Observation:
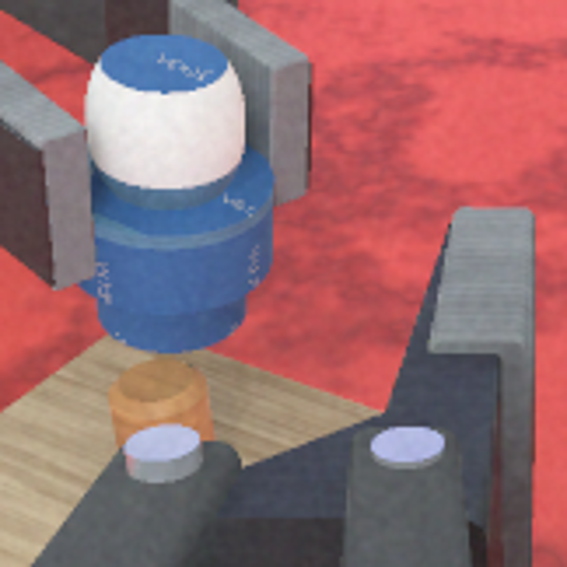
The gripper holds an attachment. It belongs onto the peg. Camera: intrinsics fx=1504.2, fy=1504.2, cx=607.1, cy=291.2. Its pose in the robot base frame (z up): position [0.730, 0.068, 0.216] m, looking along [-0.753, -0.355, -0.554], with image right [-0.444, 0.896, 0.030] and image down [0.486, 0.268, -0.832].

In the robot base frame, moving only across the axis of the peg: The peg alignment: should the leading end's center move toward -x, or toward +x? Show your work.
Move to the right ≈ -4.6 mm, along [-0.71, 0.70, 0.00]
Move away from the viewer ≈ -6.0 mm, along [-0.70, -0.71, 0.00]
x: -4.6 × -0.71 + -6.0 × -0.7 = 7.5 mm
Final answer: +x
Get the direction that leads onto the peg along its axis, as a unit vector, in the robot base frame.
[0.00, 0.00, -1.00]
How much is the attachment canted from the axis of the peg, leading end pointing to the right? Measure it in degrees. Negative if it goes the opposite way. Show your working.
Leading end at (173, 308)
30 mm back along its center line: (167, 155)
If it were straight, that would be at (148, 149)
The difference has a component of 18.3 px to the right
At about 6.68 px/mm, that's 18.3 / 6.68 = 2.7 mm
Its rear end leans asin(2.7 / 30) = 5° that way, so its leading end points to the left
Final answer: -5
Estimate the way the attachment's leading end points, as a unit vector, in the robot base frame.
[0.01, -0.12, -0.99]
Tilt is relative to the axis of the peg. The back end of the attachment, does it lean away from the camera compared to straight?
No
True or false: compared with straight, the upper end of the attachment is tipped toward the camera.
True
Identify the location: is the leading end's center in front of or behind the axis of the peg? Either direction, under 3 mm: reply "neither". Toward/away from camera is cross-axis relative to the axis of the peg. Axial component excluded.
Behind
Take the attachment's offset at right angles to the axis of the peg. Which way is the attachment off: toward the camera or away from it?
Away from the camera, 6.0 mm.
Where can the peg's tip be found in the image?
(155, 380)
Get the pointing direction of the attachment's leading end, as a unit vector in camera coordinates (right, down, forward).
[-0.14, 0.80, 0.59]
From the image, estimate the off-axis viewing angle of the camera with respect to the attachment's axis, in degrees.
52°
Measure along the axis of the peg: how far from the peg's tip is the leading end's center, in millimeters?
9.5 mm
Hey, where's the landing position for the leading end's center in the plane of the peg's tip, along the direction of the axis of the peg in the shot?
(180, 354)
